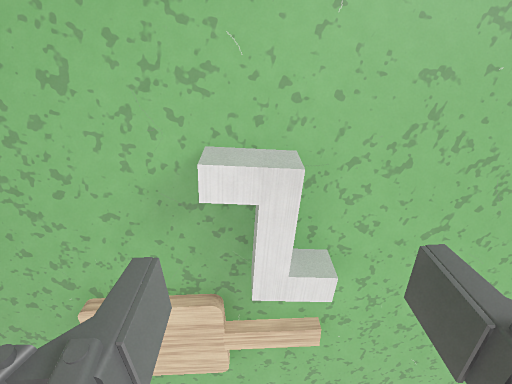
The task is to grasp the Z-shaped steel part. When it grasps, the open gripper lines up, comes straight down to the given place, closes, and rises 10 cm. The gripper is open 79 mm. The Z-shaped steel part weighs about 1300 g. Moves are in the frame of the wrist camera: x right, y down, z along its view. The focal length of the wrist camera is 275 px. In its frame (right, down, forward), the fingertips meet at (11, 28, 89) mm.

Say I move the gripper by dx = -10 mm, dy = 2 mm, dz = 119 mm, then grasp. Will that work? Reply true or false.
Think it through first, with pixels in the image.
Open fingertips: (204, 234) and (308, 229)
Their height above the table: 18 mm
Way in: clear.
The fingers overlap it by 15 mm from their tips.
Width at the pads: 26 mm
Once gripped, the pads press on it head-on.
Weight: about 1300 g
Center of mass: (273, 229), 0 mm horizontally from the middle of where it's gripped
The pads can hold that.
Answer: true

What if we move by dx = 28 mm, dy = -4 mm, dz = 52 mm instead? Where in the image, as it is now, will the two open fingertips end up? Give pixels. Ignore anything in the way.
(254, 241) and (407, 234)

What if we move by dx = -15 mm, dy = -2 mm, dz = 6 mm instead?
(128, 272) and (356, 262)
